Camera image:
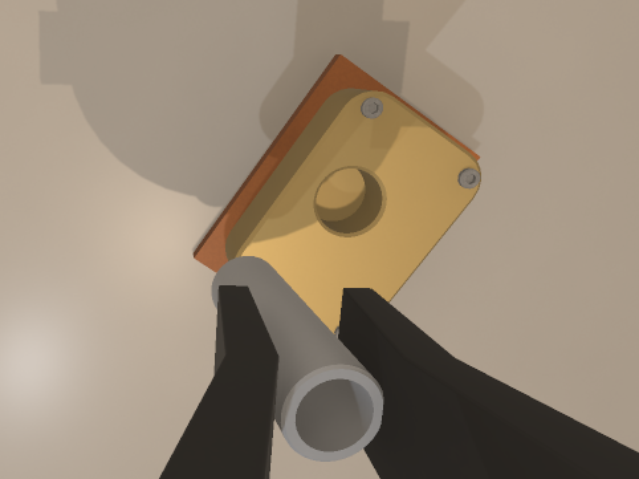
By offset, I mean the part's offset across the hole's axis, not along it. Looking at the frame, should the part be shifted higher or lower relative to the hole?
Higher
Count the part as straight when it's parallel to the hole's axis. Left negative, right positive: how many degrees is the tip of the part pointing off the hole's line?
-6°
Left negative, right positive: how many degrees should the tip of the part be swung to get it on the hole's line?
6°
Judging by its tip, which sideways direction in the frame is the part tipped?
Left
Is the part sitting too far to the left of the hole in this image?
Yes
